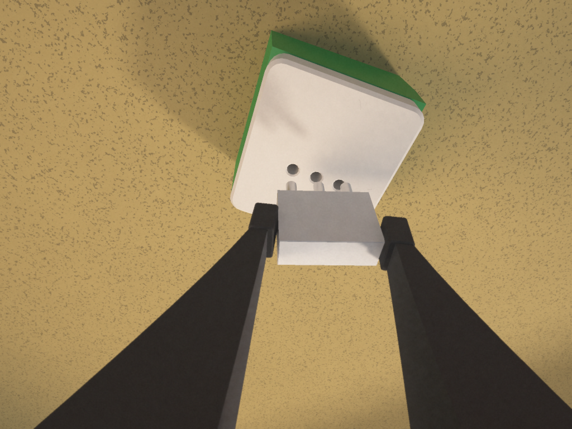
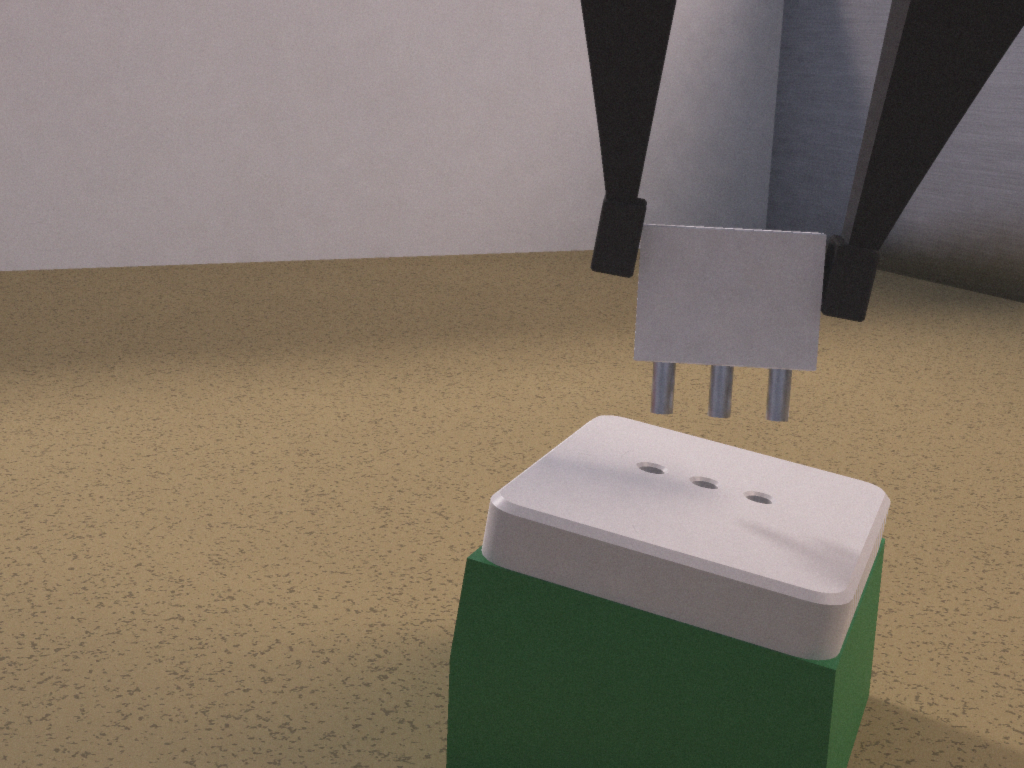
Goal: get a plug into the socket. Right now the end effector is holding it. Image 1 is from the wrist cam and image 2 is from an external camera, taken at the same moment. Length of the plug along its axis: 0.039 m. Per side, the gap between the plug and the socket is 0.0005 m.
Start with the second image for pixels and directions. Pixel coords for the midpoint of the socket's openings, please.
(705, 482)
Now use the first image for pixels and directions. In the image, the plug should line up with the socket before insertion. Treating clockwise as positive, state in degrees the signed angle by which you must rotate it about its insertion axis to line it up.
+14°
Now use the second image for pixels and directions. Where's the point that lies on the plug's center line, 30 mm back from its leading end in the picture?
(728, 272)
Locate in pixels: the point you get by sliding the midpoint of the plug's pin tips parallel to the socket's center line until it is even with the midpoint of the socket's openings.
(703, 489)
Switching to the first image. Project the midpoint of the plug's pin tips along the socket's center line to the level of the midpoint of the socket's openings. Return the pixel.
(318, 168)
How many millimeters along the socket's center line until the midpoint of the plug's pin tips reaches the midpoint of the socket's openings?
16.5 mm
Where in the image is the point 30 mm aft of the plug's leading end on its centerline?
(326, 235)
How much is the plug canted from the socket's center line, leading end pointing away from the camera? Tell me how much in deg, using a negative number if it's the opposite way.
-9
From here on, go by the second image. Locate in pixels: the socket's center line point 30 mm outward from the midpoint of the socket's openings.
(734, 349)
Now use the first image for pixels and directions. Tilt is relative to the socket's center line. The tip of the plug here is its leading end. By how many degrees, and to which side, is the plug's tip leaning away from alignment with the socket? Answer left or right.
7 degrees, left
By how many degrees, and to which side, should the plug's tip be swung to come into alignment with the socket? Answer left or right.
7 degrees, right
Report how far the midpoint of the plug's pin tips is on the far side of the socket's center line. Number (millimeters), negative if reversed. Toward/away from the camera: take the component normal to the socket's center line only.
-4.9
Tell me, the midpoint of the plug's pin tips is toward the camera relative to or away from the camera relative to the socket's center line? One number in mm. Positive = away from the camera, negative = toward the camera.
-4.9
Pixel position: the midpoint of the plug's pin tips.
(318, 185)
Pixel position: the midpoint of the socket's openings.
(316, 177)
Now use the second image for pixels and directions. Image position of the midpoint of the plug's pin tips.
(718, 416)
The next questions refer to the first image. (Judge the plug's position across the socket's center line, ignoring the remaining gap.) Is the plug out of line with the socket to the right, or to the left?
right
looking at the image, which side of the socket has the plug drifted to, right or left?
right
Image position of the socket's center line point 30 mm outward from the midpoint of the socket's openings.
(315, 212)
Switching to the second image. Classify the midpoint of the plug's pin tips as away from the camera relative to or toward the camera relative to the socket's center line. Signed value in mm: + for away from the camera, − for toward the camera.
-5.1
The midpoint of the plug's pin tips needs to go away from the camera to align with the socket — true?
Yes
